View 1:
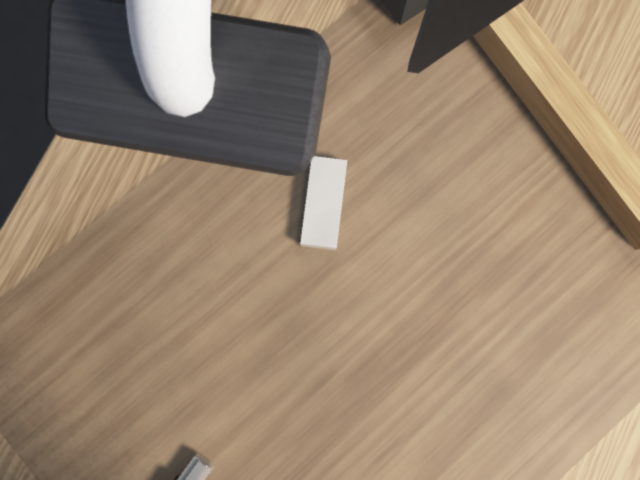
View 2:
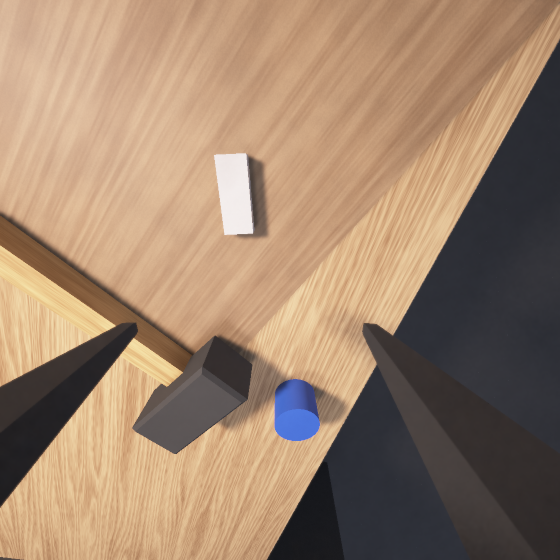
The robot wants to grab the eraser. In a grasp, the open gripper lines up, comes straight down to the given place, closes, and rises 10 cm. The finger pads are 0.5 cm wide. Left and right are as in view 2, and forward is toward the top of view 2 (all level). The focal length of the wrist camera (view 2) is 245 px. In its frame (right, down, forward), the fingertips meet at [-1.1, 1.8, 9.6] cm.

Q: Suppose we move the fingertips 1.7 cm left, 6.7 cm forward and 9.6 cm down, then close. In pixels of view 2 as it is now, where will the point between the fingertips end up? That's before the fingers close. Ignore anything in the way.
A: [234, 158]

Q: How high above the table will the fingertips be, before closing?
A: 0.3 cm

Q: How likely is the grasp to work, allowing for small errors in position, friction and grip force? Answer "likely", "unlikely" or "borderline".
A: likely
